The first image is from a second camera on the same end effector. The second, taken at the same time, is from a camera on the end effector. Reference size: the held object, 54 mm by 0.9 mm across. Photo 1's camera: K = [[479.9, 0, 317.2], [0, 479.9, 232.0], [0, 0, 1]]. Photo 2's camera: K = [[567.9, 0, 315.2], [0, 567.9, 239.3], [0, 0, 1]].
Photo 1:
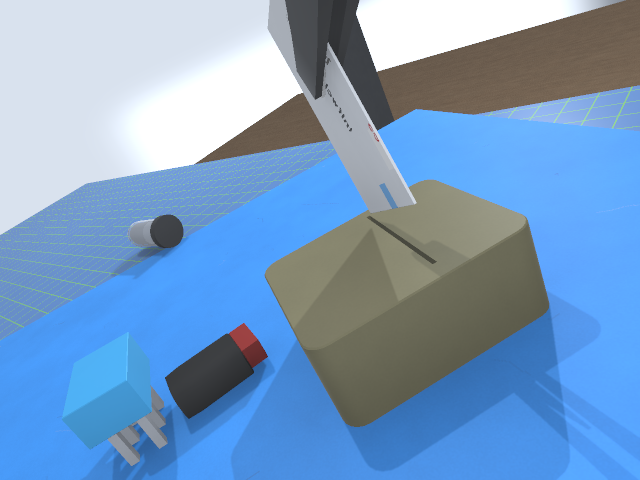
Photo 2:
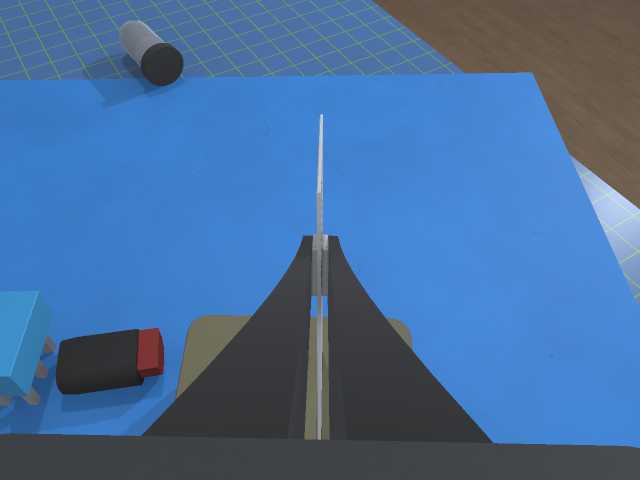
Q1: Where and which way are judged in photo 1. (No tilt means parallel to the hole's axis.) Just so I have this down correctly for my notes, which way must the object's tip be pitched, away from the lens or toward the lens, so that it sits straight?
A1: Away
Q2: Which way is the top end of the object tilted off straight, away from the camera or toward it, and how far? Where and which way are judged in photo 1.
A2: Away from the camera, 20 degrees
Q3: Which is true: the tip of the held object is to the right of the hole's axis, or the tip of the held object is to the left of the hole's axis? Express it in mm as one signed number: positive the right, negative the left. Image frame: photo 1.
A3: +1.5
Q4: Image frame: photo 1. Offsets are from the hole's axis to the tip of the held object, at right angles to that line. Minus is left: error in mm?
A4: 1.5 mm
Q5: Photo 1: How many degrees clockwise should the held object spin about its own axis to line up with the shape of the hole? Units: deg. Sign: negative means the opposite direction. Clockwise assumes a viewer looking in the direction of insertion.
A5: 0
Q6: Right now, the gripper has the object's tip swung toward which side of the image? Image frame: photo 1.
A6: Right
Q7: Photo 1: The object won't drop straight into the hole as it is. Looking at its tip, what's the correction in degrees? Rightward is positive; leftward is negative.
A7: -7°
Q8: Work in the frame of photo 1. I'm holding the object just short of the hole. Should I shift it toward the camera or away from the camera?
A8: I should shift it away from the camera.
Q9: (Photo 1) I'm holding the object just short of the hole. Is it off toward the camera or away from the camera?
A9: It's off toward the camera.
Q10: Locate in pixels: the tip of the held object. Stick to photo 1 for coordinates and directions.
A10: [390, 209]
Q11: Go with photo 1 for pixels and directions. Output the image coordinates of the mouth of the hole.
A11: [396, 236]
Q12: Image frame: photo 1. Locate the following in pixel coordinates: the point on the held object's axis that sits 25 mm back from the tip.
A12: [356, 148]
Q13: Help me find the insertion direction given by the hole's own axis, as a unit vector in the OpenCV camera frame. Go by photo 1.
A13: [0.40, 0.82, 0.41]
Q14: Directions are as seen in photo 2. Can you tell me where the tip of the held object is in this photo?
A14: [320, 395]
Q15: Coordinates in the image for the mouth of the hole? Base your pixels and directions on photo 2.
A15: [319, 399]
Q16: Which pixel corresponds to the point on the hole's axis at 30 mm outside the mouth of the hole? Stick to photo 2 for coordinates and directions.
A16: [320, 360]
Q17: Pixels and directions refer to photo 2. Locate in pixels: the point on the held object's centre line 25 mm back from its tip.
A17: [320, 335]
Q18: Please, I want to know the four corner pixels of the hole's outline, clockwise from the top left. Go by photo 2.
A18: [318, 332], [322, 332], [320, 478], [315, 478]
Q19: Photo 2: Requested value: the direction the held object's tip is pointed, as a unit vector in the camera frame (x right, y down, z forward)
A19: [0.00, 0.87, 0.50]
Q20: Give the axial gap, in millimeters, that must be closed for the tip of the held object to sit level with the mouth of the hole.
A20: 13.5 mm
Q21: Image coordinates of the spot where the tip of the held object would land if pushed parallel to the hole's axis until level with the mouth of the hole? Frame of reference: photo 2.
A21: [319, 411]
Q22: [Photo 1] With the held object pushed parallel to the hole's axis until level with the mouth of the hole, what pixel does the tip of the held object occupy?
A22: [402, 239]
